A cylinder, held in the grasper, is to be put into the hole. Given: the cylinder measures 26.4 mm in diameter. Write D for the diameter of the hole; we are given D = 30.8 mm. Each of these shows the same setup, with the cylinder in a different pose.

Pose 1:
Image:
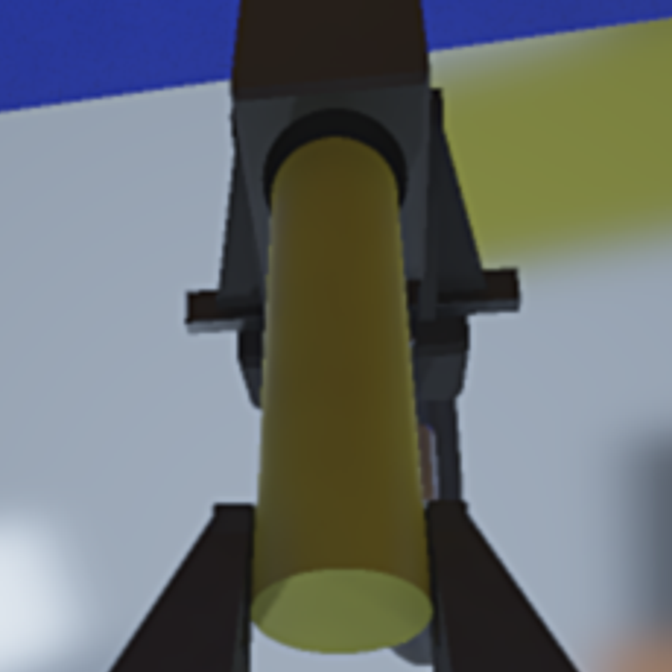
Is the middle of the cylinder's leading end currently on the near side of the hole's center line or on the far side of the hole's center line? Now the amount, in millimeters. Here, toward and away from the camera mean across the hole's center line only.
far side, 2 mm
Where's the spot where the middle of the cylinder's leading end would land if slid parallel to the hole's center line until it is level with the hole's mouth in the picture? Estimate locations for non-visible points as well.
(334, 194)

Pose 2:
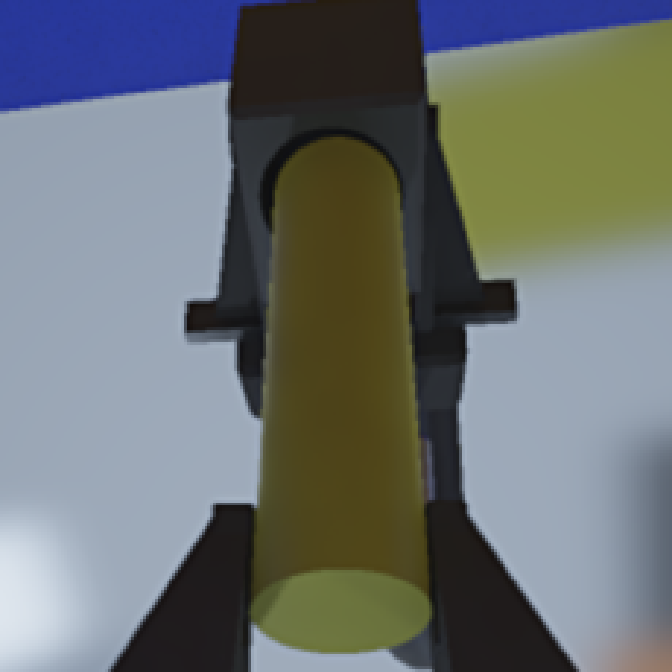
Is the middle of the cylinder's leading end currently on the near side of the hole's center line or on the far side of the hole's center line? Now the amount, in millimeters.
0 mm
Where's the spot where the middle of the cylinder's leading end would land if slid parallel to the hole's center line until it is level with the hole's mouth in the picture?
(337, 199)

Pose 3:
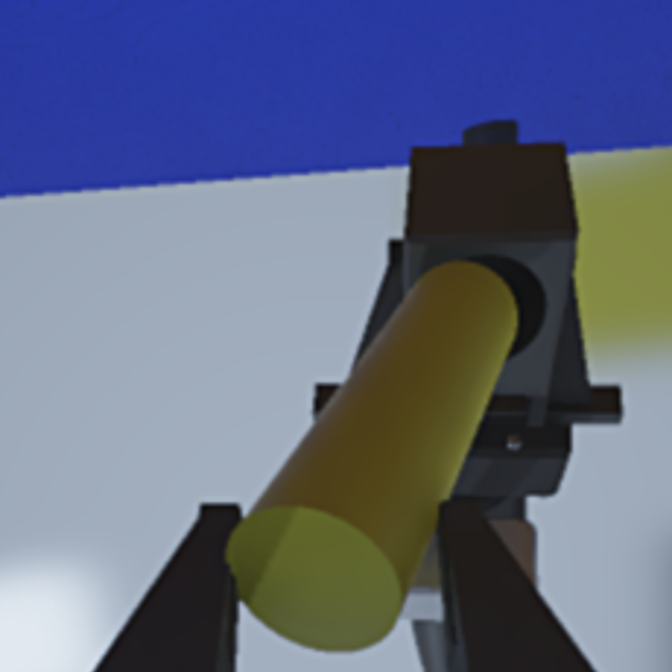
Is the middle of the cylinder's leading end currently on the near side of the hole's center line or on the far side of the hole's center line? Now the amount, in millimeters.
near side, 4 mm
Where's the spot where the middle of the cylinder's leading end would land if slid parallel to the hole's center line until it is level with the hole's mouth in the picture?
(459, 302)

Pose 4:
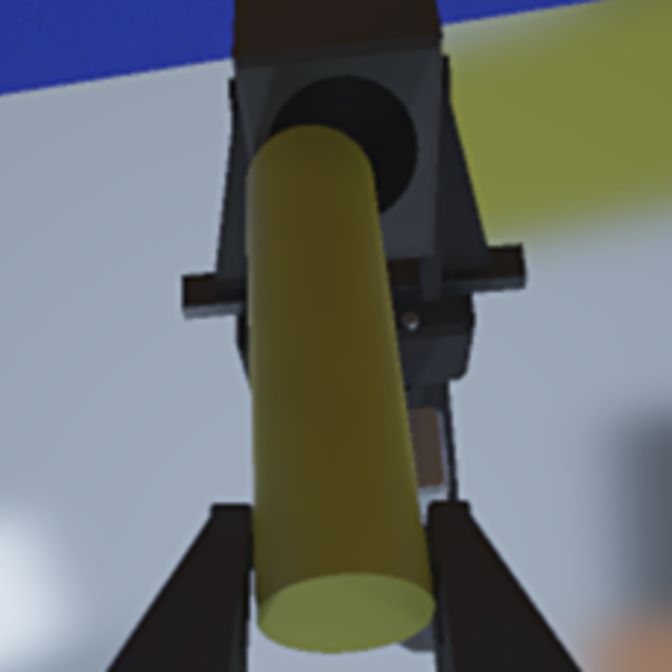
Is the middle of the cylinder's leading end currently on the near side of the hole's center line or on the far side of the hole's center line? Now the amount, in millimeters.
far side, 6 mm
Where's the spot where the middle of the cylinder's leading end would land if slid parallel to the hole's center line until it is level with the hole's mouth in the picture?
(309, 187)

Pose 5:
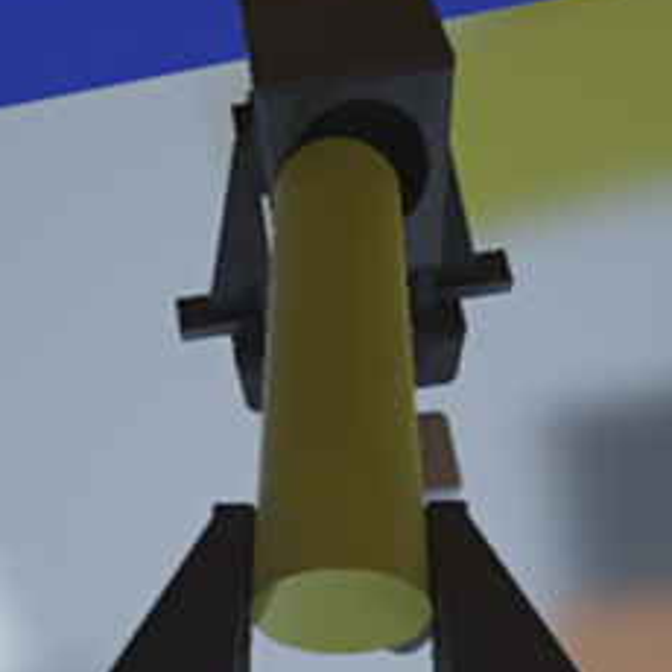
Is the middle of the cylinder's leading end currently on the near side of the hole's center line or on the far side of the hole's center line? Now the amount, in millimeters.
far side, 2 mm
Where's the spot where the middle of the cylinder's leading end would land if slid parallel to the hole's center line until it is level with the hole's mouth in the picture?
(335, 195)

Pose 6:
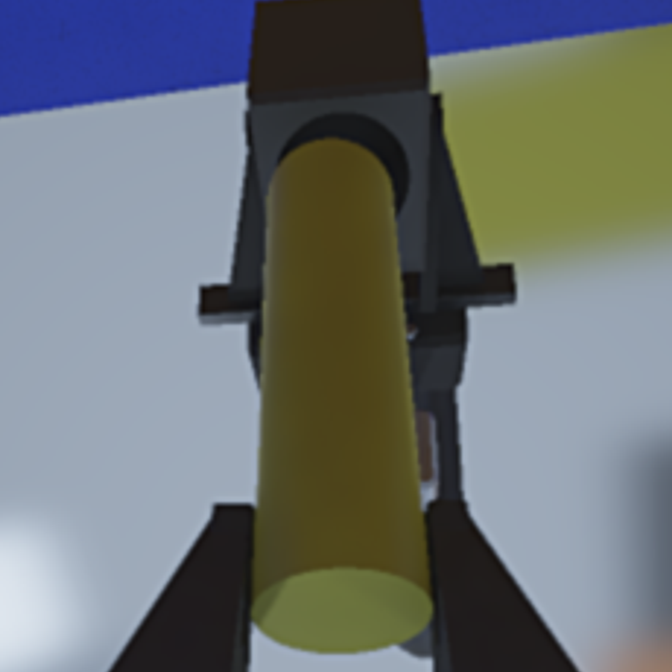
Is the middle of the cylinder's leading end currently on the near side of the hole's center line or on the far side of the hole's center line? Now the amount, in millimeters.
near side, 5 mm
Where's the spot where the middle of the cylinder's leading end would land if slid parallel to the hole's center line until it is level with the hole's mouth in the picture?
(330, 161)

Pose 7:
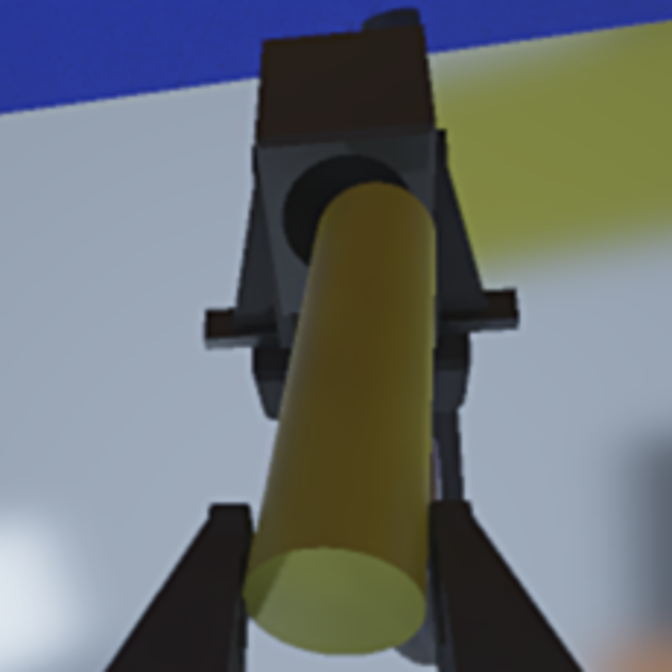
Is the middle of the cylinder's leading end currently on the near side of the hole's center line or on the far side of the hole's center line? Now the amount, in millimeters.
near side, 1 mm
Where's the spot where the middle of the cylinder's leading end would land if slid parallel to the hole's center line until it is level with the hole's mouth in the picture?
(374, 215)

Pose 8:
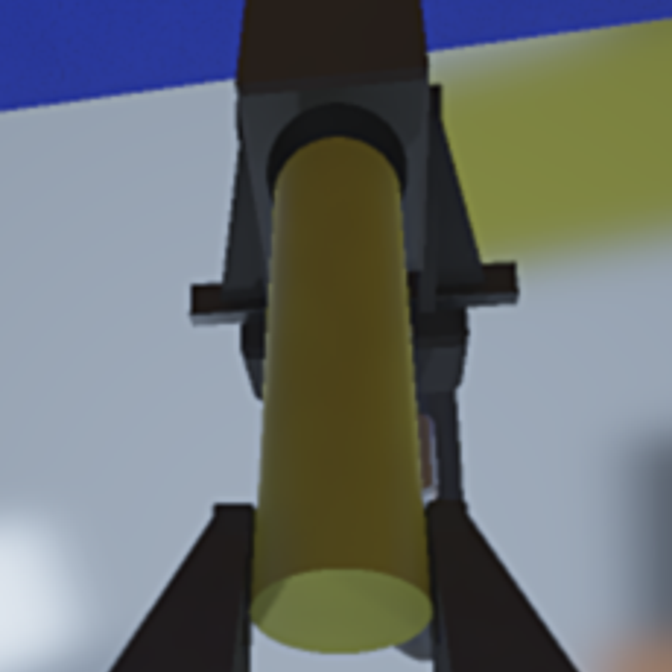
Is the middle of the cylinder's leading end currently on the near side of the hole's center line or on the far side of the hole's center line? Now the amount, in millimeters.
0 mm
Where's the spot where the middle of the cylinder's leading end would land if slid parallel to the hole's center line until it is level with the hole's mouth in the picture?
(337, 178)
